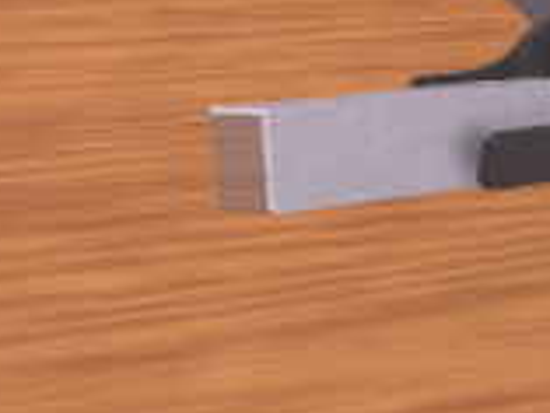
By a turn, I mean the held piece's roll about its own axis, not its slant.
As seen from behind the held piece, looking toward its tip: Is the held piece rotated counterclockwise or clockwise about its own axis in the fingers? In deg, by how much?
clockwise, 23.1°
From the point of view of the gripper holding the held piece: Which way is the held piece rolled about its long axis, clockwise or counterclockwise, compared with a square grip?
clockwise
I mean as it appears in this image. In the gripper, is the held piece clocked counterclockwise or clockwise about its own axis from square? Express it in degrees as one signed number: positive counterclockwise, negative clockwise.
23.1
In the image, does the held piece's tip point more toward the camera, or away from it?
toward
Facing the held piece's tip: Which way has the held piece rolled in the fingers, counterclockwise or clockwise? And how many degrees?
counterclockwise, 23.1°
